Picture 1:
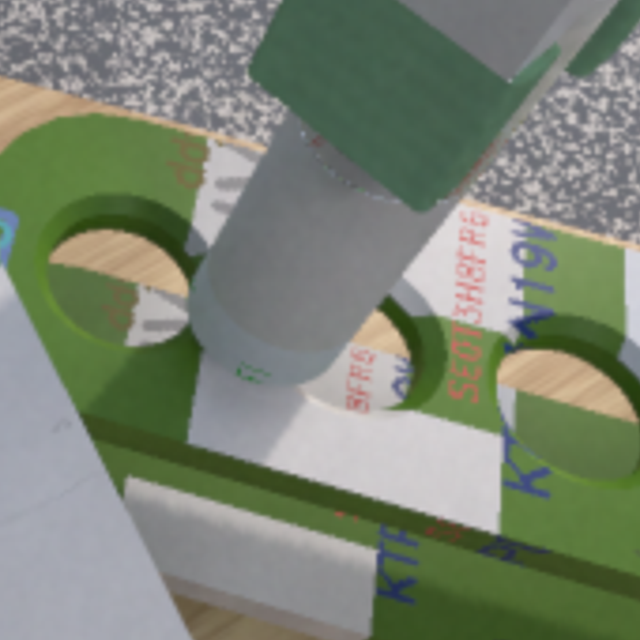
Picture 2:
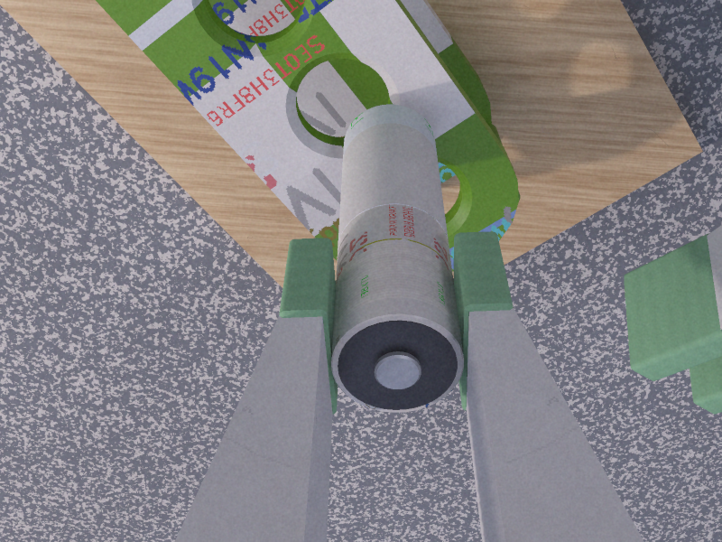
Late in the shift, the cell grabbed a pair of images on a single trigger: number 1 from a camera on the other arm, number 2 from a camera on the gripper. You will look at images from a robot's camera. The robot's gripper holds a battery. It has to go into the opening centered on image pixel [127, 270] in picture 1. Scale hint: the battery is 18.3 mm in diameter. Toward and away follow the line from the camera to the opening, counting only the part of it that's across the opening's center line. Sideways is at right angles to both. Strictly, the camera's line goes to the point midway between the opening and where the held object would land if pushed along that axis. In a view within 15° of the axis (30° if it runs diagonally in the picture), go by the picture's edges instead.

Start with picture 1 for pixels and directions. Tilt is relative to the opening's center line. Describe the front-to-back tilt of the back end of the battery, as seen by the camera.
Leaning away from the camera
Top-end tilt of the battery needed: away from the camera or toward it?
The top end needs tilting 2° toward the camera.
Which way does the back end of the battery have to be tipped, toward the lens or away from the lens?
Toward the lens
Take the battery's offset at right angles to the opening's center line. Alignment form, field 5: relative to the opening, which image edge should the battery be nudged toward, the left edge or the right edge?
Left edge
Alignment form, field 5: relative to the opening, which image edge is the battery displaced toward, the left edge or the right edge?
Right edge
